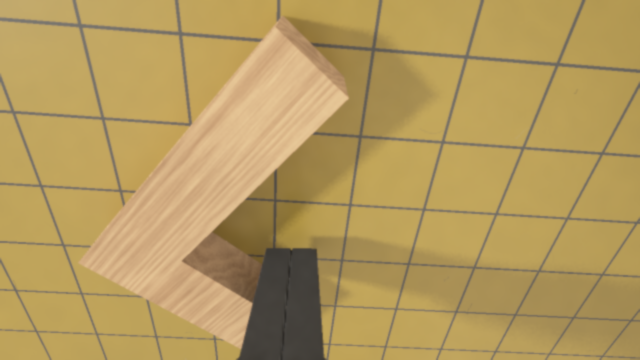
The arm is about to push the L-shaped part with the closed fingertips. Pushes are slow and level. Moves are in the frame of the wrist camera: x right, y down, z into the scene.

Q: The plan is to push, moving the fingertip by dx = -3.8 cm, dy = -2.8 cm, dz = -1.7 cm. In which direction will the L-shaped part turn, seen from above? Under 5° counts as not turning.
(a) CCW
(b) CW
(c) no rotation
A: c

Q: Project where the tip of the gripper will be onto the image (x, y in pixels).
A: (169, 191)

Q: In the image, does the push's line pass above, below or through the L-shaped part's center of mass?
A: Through it

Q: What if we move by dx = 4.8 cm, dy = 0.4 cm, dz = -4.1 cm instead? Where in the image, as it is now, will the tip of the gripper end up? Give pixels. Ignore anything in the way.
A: (468, 323)

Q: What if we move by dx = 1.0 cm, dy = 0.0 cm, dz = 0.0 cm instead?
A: (319, 267)
